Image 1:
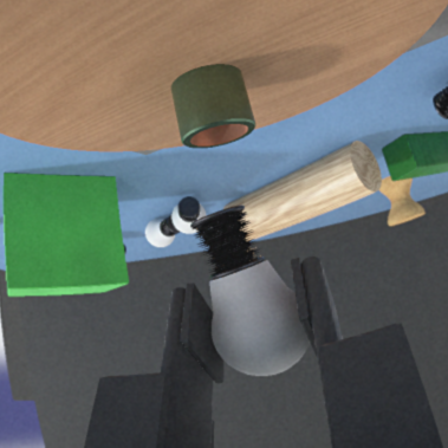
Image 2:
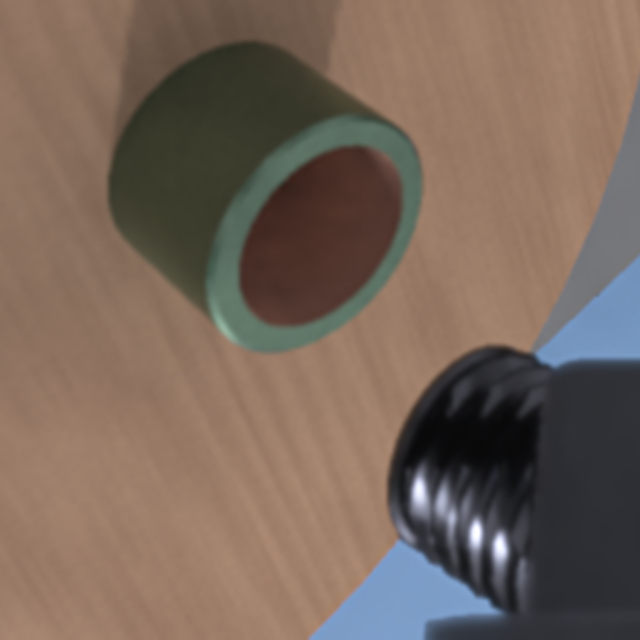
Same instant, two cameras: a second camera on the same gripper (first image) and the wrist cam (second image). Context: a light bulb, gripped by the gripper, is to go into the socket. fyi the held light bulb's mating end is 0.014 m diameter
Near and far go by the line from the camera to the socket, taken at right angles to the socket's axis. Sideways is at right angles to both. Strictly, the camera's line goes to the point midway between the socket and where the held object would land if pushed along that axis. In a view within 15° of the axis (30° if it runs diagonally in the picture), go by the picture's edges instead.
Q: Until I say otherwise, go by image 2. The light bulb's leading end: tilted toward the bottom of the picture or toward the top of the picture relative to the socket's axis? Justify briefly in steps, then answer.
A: Leading end at (462, 442)
10 mm back along its center line: (568, 510)
If it were straight, that would be at (564, 529)
The difference has a component of 17.8 px toward the top of the picture
At about 17.44 px/mm, that's 17.8 / 17.44 = 1.0 mm
Its back end leans asin(1.0 / 10) = 6° that way, so its leading end points toward the bottom of the picture
So: Down

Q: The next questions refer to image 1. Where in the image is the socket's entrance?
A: (219, 135)

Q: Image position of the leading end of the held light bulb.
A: (216, 214)

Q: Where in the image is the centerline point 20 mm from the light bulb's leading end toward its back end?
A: (247, 294)

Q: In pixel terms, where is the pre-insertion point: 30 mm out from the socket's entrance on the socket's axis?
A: (248, 254)

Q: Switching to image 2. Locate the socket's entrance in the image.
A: (324, 236)

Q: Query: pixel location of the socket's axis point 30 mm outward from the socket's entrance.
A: (601, 457)

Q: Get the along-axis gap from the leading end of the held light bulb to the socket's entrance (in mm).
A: 19.3 mm

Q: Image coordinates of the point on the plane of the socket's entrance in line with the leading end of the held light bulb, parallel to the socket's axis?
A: (300, 301)

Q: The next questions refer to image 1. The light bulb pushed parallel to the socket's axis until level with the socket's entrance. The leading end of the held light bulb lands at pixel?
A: (199, 138)
